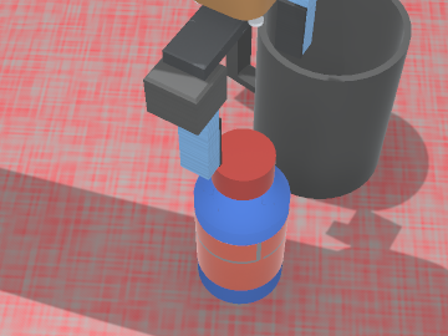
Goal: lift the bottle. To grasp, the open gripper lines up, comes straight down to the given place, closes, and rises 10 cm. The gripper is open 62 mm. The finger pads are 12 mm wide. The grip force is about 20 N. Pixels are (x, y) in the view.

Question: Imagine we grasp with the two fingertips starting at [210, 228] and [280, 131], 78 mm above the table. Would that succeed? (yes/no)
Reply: yes
